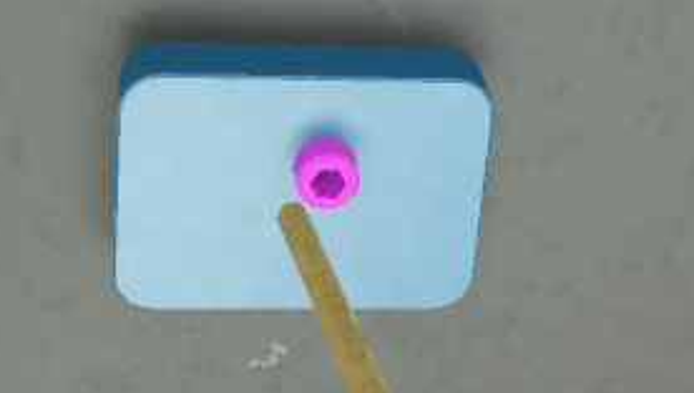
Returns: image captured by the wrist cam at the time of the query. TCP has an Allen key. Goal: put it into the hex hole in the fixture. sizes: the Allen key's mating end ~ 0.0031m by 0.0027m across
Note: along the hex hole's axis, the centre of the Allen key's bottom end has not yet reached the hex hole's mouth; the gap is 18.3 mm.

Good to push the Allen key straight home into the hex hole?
Not yet. Tilt the Allen key's back end 9° to the left, pivoting on its tip. Twist it 5° clockwise, as seen from its back end. Move the Allen key 4.1 mm to the right and 8.8 mm away from the viewer. Then slide it straight in.
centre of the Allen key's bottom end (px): (291, 213)
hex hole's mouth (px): (328, 184)
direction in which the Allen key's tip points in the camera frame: [-0.28, -0.36, 0.89]
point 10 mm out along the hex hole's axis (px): (337, 236)
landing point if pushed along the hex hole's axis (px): (279, 118)
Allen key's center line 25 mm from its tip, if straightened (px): (312, 378)
